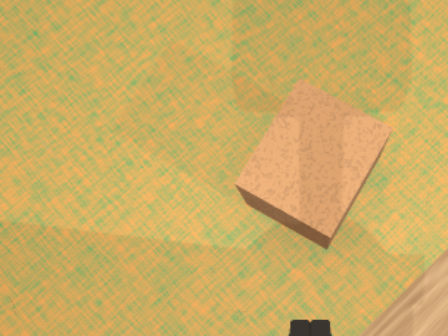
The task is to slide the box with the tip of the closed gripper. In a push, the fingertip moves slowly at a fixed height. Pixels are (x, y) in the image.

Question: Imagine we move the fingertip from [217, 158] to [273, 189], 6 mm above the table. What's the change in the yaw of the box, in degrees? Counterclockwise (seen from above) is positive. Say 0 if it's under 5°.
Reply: 36
